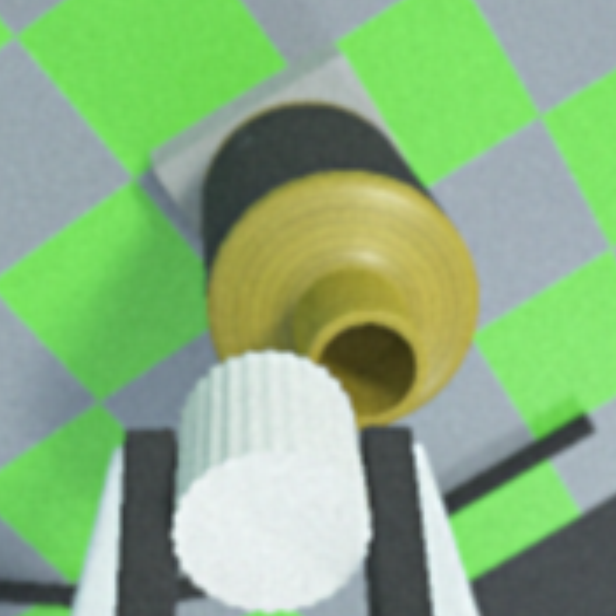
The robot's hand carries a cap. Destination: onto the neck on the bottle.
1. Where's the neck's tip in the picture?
(366, 370)
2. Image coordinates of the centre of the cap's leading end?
(267, 428)
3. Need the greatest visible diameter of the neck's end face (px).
125 px
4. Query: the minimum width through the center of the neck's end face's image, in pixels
113 px
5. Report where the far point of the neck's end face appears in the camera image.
(378, 424)
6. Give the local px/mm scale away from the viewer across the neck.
6.9
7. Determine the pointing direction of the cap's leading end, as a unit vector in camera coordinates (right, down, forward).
[0.03, -0.57, 0.82]
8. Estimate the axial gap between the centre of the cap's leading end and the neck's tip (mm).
7.2 mm
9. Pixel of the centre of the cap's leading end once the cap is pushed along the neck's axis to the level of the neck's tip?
(263, 404)
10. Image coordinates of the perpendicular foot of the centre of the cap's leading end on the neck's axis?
(374, 393)
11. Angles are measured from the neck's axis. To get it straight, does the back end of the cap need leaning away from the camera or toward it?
Toward the camera
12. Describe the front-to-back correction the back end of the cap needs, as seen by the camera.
Leaning toward the camera
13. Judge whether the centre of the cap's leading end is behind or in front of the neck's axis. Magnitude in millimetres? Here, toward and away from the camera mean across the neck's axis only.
behind, 1.3 mm
